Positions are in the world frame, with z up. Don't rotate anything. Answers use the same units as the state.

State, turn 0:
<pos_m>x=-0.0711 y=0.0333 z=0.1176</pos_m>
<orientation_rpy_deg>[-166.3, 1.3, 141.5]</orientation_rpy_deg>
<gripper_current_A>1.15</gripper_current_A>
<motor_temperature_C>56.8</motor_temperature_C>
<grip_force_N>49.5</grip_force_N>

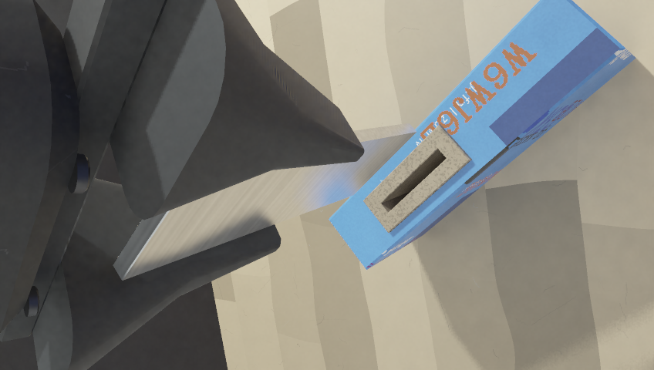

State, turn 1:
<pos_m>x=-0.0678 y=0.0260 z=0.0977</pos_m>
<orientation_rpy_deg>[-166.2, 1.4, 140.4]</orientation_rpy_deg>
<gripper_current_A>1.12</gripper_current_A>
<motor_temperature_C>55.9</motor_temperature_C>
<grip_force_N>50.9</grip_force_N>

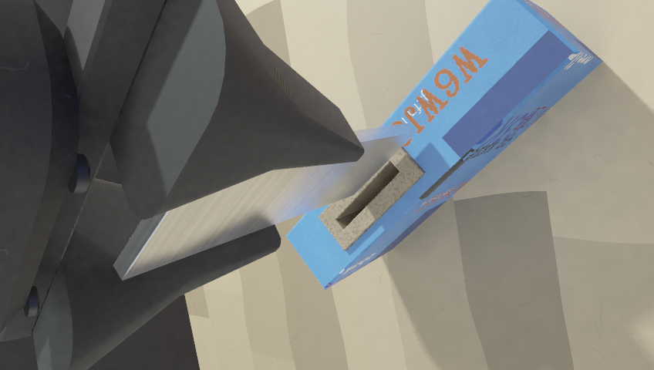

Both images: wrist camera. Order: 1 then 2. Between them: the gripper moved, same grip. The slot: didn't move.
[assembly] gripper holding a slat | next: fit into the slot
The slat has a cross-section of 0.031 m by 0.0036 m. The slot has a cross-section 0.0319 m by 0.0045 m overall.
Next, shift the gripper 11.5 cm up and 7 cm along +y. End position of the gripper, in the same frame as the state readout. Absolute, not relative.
x=-0.0678 y=0.0960 z=0.2127
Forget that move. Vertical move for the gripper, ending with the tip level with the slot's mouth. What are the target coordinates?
x=-0.0678 y=0.0260 z=0.0938
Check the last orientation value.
[-166.2, 1.4, 140.4]
